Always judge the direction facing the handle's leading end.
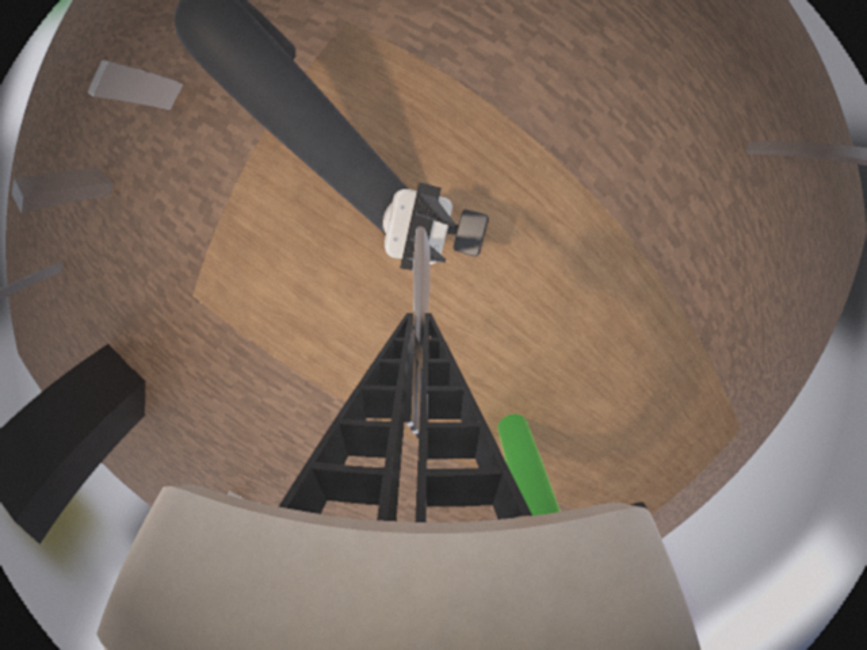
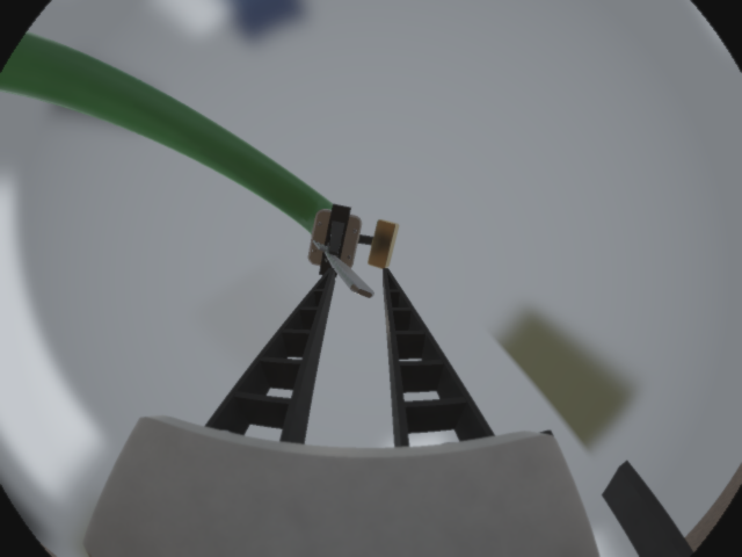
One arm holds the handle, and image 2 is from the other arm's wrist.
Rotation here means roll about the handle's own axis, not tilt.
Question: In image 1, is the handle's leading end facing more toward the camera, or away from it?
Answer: Away

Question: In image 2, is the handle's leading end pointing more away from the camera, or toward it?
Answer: Toward

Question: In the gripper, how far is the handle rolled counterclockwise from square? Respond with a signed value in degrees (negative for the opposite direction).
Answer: -16
